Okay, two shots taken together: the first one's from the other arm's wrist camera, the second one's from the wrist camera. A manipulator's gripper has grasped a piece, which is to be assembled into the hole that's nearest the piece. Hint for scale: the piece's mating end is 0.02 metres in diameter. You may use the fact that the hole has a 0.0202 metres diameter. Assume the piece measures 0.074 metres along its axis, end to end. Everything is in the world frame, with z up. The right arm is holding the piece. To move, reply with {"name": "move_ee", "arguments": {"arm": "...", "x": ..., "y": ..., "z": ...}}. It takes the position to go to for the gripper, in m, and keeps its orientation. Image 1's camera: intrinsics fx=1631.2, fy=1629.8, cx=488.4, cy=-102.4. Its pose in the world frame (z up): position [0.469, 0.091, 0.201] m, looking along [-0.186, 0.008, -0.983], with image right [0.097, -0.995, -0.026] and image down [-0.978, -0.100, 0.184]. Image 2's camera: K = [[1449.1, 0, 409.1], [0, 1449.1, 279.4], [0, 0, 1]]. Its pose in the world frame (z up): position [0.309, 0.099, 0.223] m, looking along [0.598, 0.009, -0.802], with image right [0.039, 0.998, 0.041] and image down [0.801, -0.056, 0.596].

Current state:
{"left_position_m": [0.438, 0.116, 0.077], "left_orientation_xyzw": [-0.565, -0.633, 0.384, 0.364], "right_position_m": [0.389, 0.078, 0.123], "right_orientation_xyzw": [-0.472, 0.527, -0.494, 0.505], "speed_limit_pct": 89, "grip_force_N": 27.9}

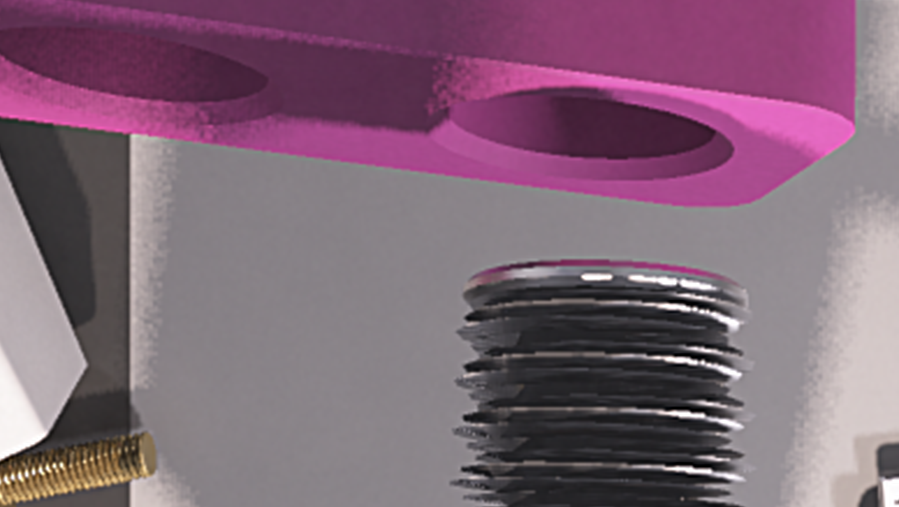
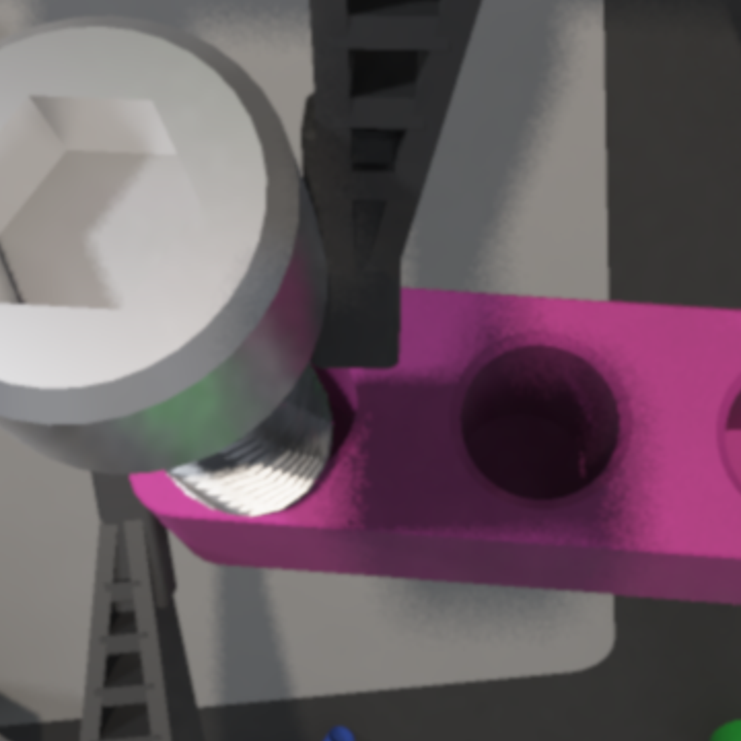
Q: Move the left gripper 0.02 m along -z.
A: {"name": "move_ee", "arguments": {"arm": "left", "x": 0.438, "y": 0.116, "z": 0.057}}
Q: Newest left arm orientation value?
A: [-0.565, -0.633, 0.384, 0.364]
